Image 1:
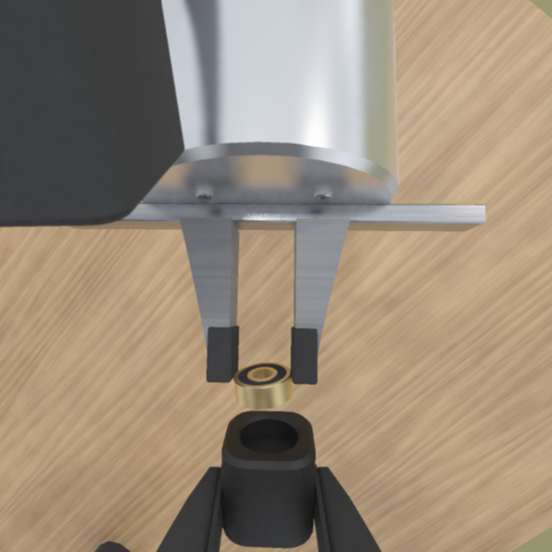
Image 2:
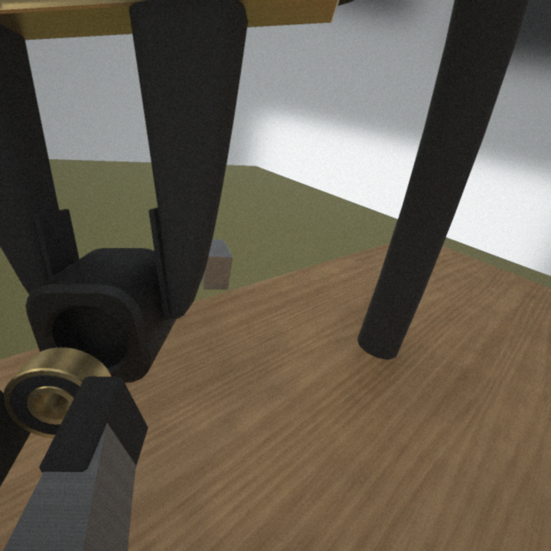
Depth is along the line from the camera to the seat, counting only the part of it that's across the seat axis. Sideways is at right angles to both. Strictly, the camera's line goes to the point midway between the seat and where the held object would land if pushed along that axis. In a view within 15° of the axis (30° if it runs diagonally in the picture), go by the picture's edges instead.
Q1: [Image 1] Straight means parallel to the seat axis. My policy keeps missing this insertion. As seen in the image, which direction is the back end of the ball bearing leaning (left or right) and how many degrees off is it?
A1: Left, 6 degrees
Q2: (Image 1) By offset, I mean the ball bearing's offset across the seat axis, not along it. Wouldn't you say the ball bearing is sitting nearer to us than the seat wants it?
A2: No
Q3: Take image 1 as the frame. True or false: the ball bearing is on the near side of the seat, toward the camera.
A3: False
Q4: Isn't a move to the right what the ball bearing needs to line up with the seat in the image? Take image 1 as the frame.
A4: Yes
